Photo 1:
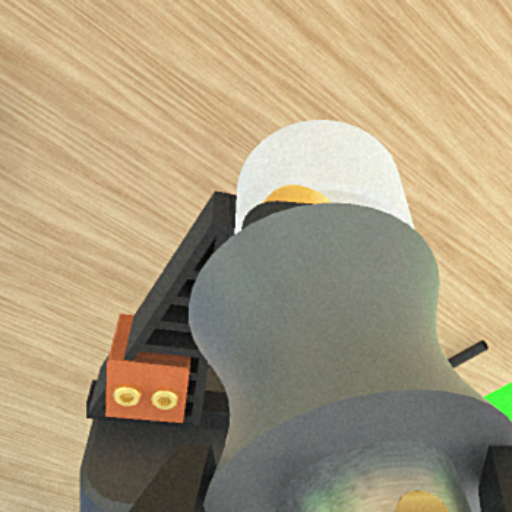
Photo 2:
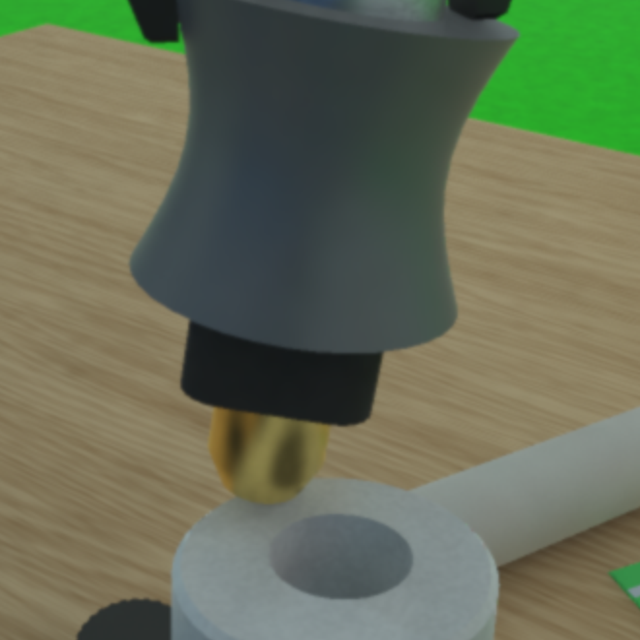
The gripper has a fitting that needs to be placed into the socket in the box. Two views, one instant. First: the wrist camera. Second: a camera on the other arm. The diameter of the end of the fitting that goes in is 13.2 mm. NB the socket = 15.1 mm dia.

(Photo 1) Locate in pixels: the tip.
[291, 208]
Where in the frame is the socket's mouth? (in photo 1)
[330, 264]
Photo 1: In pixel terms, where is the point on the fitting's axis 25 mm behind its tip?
[318, 312]
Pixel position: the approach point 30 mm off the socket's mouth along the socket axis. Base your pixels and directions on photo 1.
[345, 388]
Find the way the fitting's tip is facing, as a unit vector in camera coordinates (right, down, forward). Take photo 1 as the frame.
[-0.21, -0.71, 0.67]
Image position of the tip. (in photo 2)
[261, 480]
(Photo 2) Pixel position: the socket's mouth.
[341, 554]
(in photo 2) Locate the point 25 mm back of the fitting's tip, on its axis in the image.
[296, 276]
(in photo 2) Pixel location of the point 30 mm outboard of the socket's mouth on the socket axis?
[356, 283]
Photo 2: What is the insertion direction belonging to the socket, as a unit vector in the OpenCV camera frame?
[-0.05, 0.95, 0.29]
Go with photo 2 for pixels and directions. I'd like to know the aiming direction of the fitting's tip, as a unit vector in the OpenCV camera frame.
[-0.18, 0.94, 0.29]
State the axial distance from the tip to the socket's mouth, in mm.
1.6
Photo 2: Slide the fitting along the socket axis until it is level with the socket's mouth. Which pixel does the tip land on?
[261, 492]
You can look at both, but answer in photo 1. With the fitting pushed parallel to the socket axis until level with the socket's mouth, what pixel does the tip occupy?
[291, 203]
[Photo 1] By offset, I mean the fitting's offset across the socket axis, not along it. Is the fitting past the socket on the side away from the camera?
No
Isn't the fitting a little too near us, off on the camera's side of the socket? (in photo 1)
Yes
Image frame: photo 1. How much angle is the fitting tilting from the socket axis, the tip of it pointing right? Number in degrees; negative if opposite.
-7
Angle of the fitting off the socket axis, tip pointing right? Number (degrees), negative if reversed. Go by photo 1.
-7
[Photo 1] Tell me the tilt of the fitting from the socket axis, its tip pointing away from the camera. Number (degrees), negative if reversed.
-2
